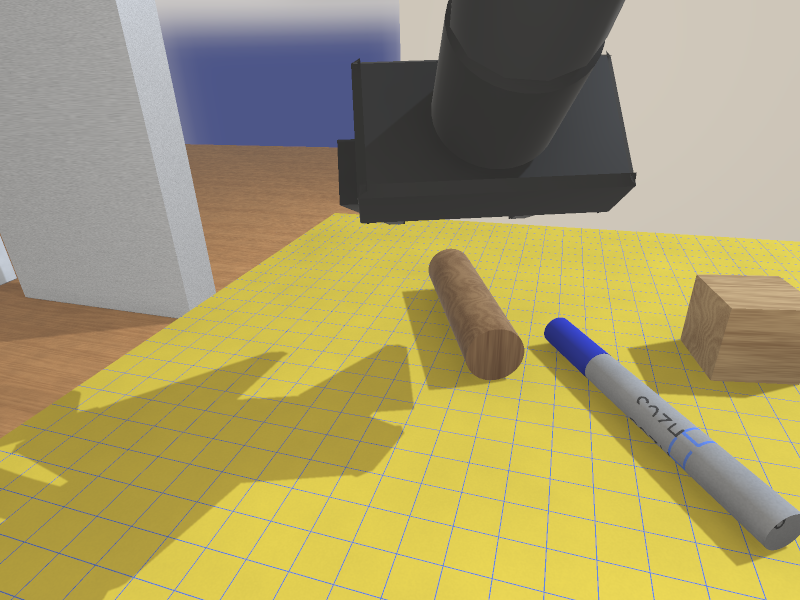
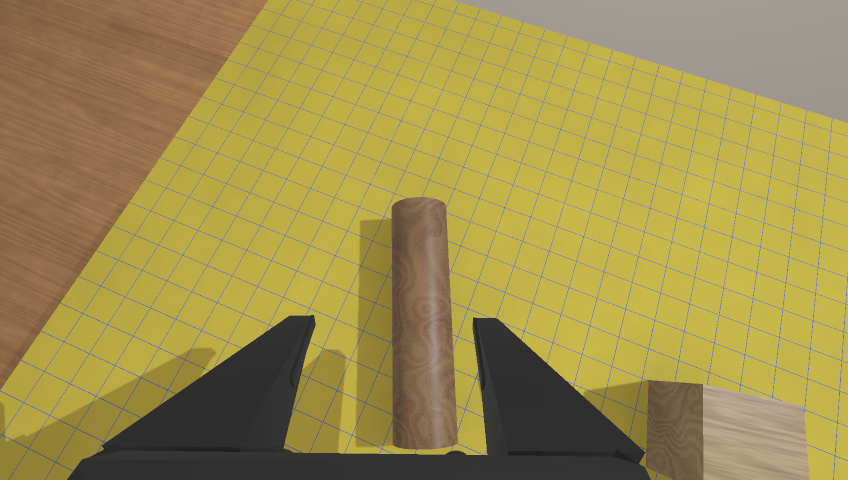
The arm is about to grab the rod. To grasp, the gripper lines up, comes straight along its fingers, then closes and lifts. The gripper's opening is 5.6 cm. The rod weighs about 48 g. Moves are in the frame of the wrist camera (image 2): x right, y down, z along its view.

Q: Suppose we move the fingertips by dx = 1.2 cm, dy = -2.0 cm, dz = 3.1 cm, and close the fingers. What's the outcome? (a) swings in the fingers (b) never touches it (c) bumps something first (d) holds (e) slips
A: b
